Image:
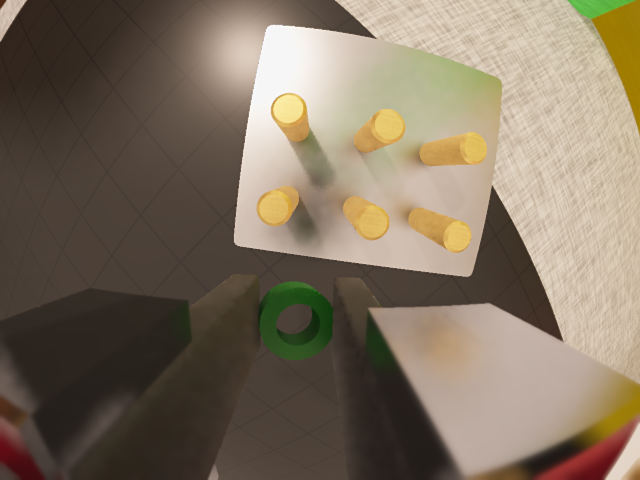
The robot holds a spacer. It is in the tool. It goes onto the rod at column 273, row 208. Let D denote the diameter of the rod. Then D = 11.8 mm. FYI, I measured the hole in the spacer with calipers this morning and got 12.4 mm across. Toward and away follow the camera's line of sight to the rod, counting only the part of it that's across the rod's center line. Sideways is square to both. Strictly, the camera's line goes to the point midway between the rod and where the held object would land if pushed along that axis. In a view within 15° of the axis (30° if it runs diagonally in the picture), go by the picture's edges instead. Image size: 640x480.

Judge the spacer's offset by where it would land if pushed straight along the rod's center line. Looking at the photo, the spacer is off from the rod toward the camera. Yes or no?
No
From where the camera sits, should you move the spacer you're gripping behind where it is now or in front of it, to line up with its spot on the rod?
In front
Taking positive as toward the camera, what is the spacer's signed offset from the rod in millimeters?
-27 mm
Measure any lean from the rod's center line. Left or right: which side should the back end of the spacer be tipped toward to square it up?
Left
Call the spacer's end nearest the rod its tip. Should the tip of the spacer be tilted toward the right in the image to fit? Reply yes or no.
yes
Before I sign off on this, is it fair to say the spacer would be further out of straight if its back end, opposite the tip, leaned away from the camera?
No
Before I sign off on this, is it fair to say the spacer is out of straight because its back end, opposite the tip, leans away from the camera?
No
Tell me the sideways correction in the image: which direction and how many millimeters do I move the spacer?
Left, 17 mm
